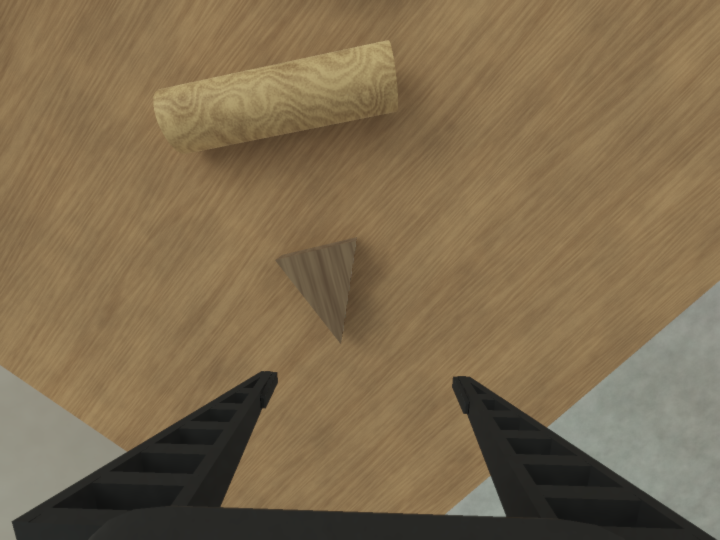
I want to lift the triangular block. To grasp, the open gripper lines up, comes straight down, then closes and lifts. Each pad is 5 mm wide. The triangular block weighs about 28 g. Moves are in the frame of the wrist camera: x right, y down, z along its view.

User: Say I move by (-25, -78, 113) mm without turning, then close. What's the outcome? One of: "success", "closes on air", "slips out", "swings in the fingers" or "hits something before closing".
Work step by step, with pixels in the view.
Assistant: Open fingertips: (281, 224) and (377, 225)
Their height above the table: 5 mm
Way in: clear.
Between the pads: nothing. They close 7 mm to the side of it.
Answer: closes on air

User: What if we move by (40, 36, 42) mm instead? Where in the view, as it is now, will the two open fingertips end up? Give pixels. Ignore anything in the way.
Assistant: (371, 419) and (505, 423)

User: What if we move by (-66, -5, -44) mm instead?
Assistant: (4, 409) and (256, 416)
